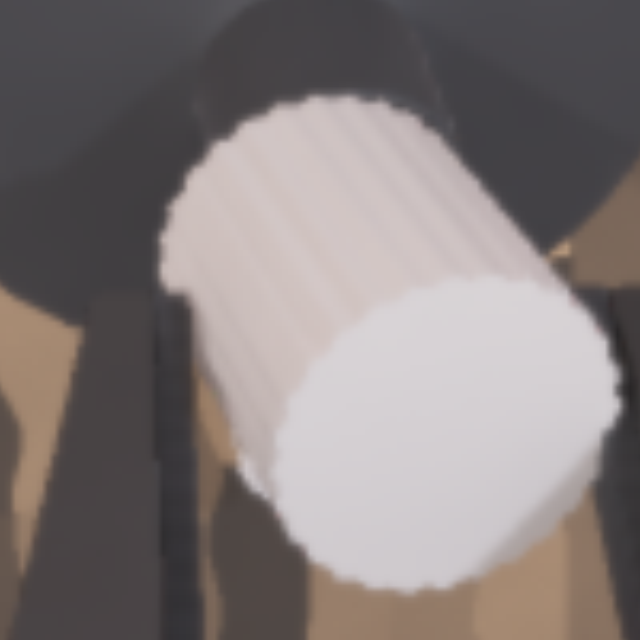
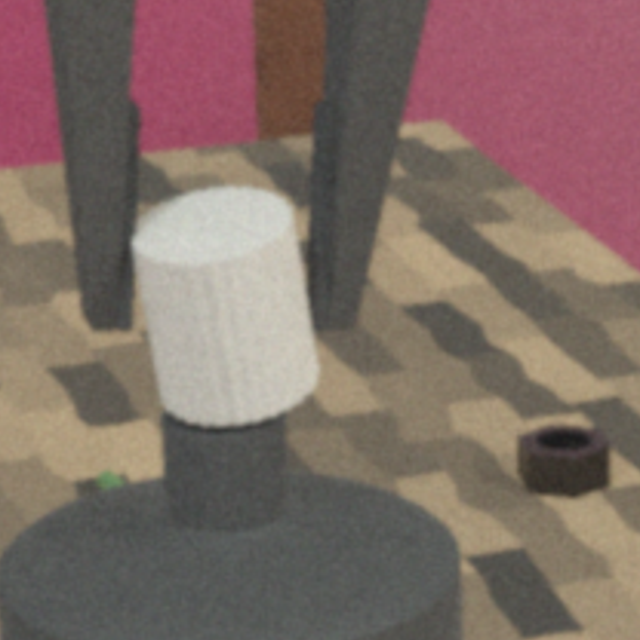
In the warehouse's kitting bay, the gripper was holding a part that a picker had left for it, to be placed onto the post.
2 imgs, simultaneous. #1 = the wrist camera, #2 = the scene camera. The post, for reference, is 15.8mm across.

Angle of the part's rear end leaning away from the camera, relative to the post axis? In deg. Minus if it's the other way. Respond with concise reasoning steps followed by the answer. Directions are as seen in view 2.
If it were straight, the part would be seen about 70° from end-on
It's seen about 60° from end-on
Its rear end leans 70 - 60 = 10° closer to the camera, so its leading end points farther from the camera
Final answer: -10
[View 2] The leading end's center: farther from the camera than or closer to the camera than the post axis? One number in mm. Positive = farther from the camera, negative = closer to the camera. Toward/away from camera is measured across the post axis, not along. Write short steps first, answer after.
View 2: leading end at (239, 383), post at (222, 412)
View 1: leading end at (316, 244), post at (346, 199)
Let g be the gap along the axis, d the offset away from view 2's camera, and s the offset to the right in view 2
s ≈ 2.3 mm
In view 2 it looks 3.6 mm out along the axis: 0.93 g + 0.36 d = 3.6
In view 1 it looks 2.1 mm out along the axis: 0.61 g + 0.71 d - 0.35 s = 2.1
Solving: g = 3.4 mm, d = 1.1 mm
Final answer: 1.1
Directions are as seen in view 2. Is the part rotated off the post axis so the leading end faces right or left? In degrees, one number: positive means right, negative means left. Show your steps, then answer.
Leading end at (239, 383)
20 mm back along its center line: (215, 245)
If it were straight, that would be at (233, 233)
The difference has a component of 19.2 px left
At about 8.09 px/mm, that's 19.2 / 8.09 = 2.4 mm
Its rear end leans asin(2.4 / 20) = 7° that way, so its leading end points right
Final answer: 7
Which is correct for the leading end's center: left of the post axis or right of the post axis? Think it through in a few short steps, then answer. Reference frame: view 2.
Leading end at (239, 383), post at (222, 412)
Gap along the axis ≈ 3.3 mm
Pushed straight on, it lands at (240, 408)
Its miss has a component of 18.0 px right
Scale that way ≈ 7.94 px/mm
Offset = 18.0 / 7.94 = 2.3 mm
Final answer: right
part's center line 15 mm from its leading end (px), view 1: (399, 365)
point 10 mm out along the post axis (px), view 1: (376, 296)
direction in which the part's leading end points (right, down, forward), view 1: [-0.32, -0.50, 0.80]
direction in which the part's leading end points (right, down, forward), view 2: [0.13, 0.88, 0.45]
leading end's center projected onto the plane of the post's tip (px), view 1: (307, 213)
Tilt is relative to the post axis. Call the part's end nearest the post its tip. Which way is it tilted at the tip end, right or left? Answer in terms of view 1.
left
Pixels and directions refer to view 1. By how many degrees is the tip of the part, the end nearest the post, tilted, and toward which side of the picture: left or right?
10° to the left
